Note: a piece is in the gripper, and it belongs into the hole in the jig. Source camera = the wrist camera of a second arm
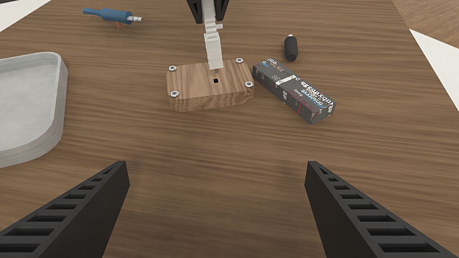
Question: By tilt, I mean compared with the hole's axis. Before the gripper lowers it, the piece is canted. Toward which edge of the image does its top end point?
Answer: Left
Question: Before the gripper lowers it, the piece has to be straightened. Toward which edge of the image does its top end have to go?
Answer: Right
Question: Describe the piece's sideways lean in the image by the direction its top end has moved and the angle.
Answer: Left, 3.9°
